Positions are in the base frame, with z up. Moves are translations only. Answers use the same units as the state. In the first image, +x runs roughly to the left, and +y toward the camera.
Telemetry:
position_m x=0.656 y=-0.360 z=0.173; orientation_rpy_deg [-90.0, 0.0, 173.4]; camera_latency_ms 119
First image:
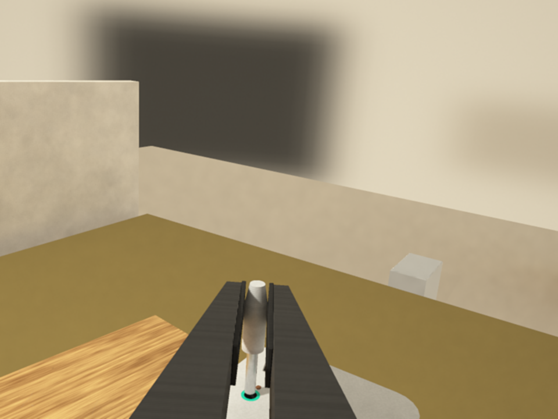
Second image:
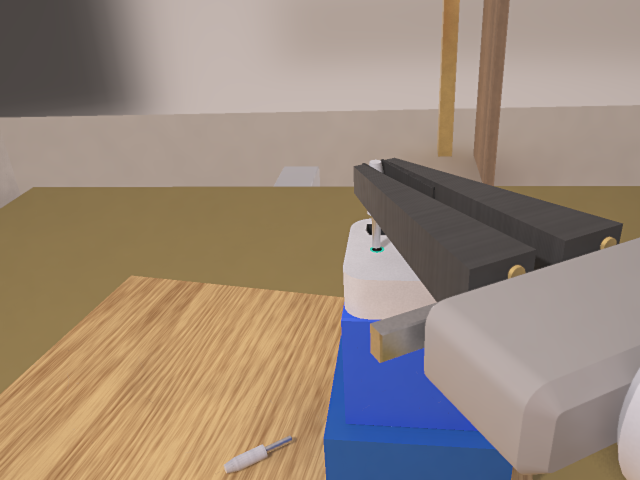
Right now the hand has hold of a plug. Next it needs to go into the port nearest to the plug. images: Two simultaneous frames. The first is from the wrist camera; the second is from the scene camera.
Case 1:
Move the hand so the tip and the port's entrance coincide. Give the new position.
x=0.656 y=-0.360 z=0.172
